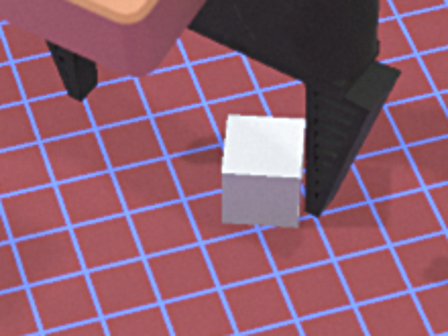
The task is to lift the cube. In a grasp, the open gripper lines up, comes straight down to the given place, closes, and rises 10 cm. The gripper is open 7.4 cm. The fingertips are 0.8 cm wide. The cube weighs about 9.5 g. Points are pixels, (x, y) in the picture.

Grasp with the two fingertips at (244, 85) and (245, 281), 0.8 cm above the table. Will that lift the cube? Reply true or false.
true
